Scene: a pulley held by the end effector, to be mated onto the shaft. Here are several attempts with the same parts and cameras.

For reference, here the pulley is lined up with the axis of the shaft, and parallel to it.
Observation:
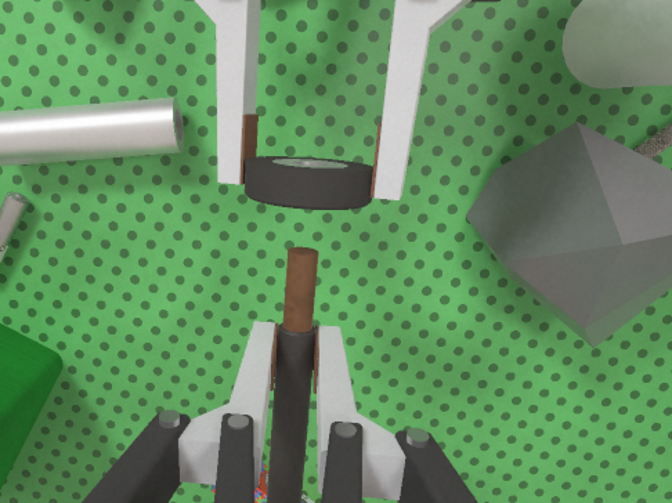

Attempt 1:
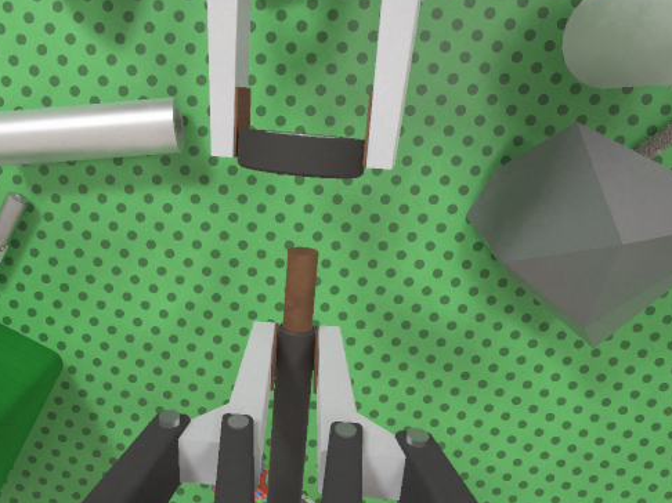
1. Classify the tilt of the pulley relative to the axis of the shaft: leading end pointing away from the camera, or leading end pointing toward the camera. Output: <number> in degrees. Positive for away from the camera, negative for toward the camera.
-1
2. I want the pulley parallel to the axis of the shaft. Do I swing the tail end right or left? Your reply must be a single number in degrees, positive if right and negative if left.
-2
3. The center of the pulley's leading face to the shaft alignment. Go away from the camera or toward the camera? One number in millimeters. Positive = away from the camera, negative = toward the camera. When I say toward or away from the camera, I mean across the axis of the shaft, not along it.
-2.5
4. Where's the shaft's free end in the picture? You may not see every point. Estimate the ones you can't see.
(303, 250)

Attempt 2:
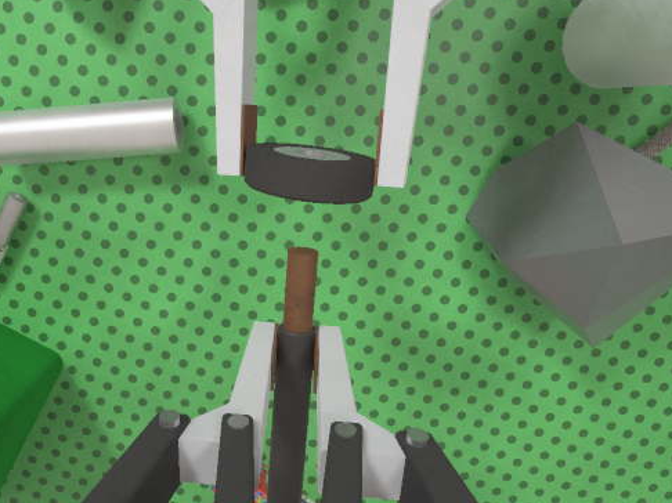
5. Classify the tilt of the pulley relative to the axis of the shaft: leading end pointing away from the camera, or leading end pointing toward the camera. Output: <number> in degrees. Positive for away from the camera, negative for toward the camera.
3
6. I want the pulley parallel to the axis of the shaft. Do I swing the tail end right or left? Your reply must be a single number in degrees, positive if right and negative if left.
-3
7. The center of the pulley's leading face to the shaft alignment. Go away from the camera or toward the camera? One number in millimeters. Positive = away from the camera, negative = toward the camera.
1.6
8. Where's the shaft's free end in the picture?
(303, 250)

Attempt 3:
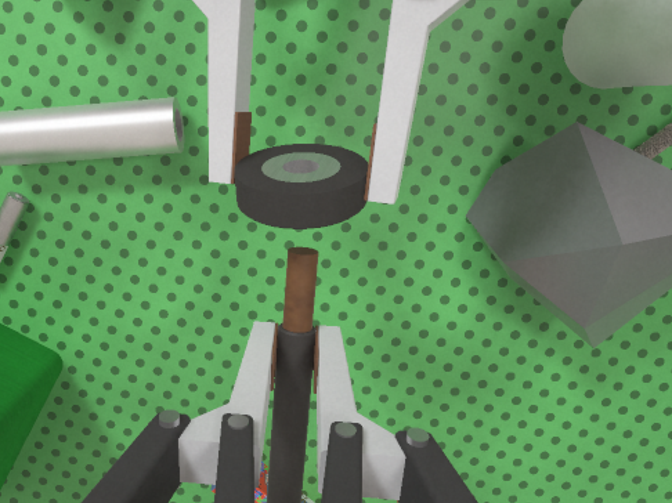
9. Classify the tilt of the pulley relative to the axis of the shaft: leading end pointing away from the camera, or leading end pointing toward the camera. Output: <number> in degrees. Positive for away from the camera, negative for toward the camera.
16
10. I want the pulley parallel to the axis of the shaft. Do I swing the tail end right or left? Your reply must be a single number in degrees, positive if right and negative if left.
5
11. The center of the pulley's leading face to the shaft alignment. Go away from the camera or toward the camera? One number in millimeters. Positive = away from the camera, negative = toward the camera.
3.6
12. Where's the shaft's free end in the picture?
(303, 250)

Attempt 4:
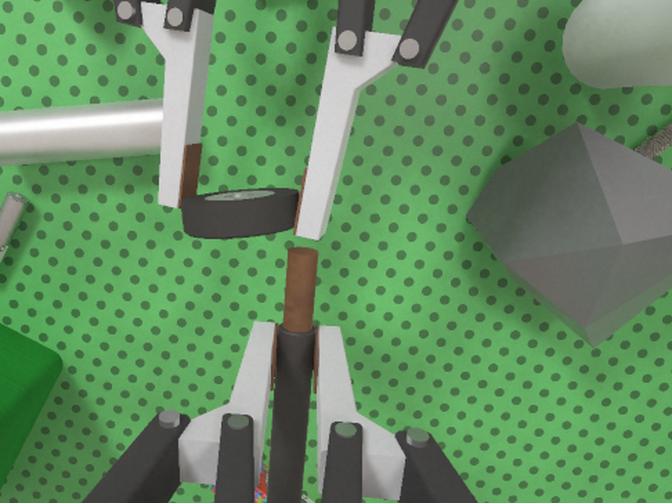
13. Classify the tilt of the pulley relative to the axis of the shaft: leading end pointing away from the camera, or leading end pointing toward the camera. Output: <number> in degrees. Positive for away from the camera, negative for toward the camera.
-3
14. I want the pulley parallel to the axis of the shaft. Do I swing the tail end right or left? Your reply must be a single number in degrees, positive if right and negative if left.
8
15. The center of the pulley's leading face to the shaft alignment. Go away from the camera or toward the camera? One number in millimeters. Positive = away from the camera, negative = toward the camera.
-9.0
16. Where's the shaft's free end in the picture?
(303, 250)

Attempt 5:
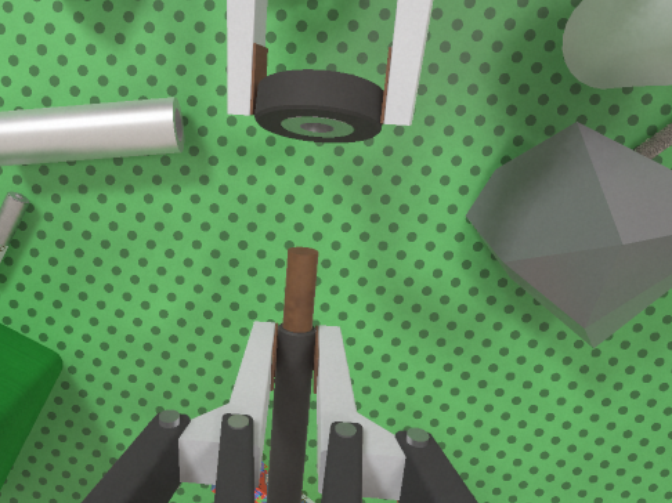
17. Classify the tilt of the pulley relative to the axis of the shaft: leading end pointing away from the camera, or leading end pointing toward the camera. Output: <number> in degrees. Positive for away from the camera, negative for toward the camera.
-17
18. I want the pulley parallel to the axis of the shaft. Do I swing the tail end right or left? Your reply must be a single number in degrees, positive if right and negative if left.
-2
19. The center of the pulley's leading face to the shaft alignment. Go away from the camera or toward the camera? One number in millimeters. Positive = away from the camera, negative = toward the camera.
-5.2
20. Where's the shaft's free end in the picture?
(303, 250)

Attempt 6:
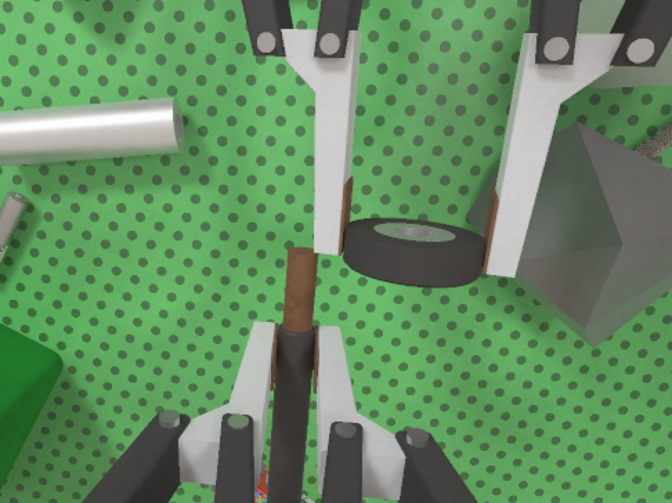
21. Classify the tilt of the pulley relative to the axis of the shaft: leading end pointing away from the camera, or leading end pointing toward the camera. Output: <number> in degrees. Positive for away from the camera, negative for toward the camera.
0
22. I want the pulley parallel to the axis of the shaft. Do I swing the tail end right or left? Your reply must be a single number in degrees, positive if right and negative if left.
0
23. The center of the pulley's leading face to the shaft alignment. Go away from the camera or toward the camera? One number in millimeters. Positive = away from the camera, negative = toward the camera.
6.5
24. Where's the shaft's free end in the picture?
(303, 250)

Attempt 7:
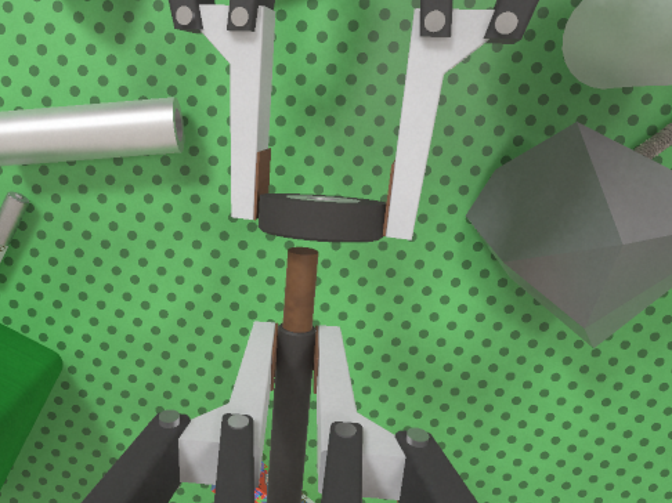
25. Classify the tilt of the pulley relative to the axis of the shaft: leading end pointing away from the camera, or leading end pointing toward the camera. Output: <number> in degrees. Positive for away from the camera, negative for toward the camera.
-6
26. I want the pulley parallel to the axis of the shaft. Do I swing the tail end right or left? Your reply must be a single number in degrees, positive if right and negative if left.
0
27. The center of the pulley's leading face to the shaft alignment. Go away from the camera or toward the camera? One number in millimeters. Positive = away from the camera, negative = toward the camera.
0.3
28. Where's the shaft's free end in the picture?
(303, 250)
